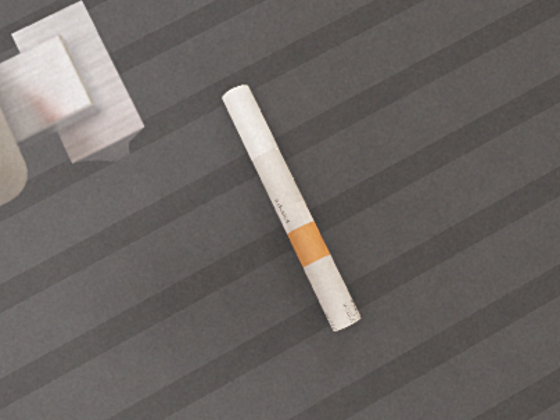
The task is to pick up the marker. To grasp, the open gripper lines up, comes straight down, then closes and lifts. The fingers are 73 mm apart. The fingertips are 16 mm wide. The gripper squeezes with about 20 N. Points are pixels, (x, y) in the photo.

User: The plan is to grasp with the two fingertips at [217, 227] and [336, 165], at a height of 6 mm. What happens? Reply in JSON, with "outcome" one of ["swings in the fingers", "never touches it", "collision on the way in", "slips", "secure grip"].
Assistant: {"outcome": "secure grip"}
